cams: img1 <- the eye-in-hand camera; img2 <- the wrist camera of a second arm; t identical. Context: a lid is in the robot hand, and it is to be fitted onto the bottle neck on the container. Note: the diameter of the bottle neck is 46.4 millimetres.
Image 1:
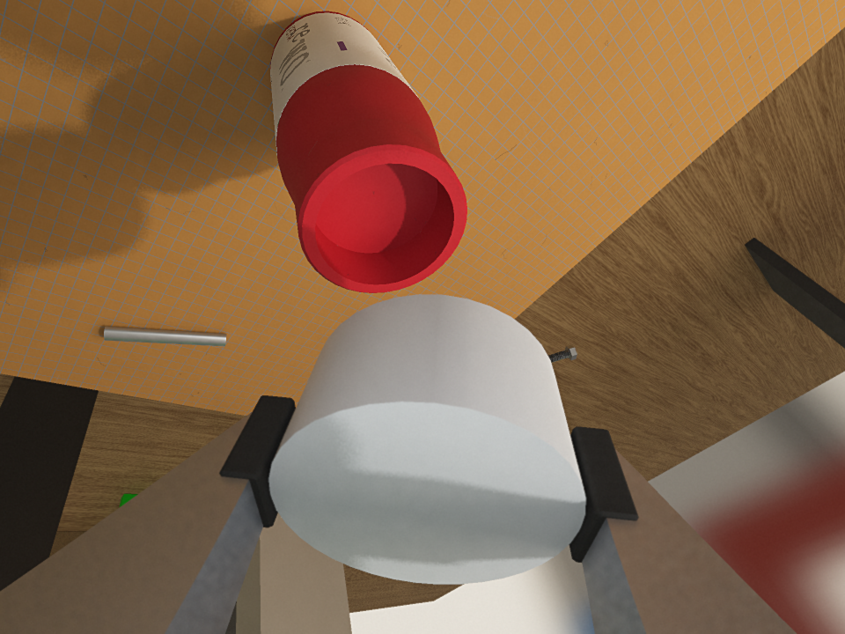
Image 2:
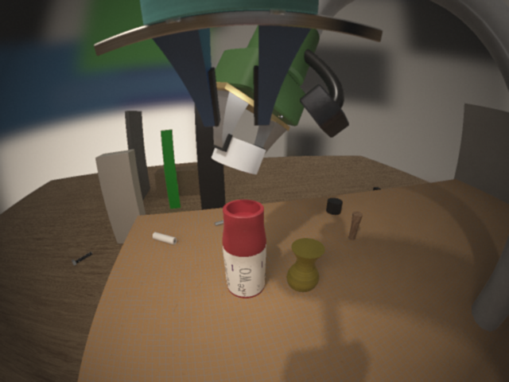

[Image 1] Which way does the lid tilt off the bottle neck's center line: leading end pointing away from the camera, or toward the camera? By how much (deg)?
16° away
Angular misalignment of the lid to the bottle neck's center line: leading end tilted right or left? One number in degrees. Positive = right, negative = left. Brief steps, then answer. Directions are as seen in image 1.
Leading end at (433, 394)
20 mm back along its center line: (426, 474)
If it were straight, that would be at (463, 482)
The difference has a component of 31.5 px left
At about 5.48 px/mm, that's 31.5 / 5.48 = 5.7 mm
Its tail end leans asin(5.7 / 20) = 17° that way, so its leading end points right
Final answer: 17
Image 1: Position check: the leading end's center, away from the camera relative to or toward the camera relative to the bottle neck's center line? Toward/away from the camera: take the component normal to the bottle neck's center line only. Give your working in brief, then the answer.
Image 1: leading end at (433, 394), bottle neck at (387, 230)
Image 2: leading end at (234, 165), bottle neck at (243, 207)
Let g be the gap along the axis, d the offset away from image 1's camera, and s the offset to the right in image 1
s ≈ -2.8 mm
In image 1 it looks 36.0 mm out along the axis: 0.59 g + 0.81 d + 0.02 s = 36.0
In image 2 it looks 44.6 mm out along the axis: 0.9 g + 0.19 d - 0.39 s = 44.6
Solving: g = 46.0 mm, d = 11.0 mm
Final answer: Away
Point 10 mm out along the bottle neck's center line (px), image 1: (395, 253)
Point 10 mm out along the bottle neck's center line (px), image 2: (243, 199)
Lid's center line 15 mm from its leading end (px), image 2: (239, 152)
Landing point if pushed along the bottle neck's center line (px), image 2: (235, 204)
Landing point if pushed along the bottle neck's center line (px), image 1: (388, 264)
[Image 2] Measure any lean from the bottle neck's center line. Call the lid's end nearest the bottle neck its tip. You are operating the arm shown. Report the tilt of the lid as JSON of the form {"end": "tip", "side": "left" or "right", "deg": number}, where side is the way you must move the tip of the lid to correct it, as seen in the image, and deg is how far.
{"end": "tip", "side": "right", "deg": 21}
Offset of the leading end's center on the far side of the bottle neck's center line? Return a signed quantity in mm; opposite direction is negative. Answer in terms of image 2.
7.5
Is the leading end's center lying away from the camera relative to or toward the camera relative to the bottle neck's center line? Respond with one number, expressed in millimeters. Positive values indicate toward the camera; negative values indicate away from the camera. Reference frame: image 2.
-7.5
